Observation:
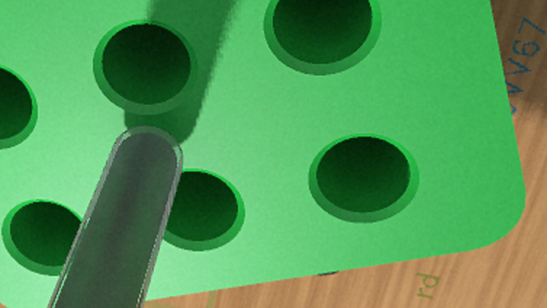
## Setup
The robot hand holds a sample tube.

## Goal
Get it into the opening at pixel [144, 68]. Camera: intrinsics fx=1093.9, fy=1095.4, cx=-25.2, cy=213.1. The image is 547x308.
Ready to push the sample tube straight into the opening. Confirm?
No. Swing the sample tube's back end 3 degrees away from the viewer, pivoting on its tip. Move the sample tube 4 mm to the left and 12 mm toward the viewer. Then slide it straight in.

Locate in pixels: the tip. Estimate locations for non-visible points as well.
(148, 155)

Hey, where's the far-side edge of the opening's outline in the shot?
(133, 105)

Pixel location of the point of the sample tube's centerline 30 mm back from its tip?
(111, 260)

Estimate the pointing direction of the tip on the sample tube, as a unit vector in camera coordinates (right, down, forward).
[0.29, -0.50, 0.82]

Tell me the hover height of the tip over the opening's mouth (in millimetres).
4 mm

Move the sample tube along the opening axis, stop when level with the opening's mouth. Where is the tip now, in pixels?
(152, 141)

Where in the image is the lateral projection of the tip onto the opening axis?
(140, 80)

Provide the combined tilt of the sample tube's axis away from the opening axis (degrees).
3 degrees
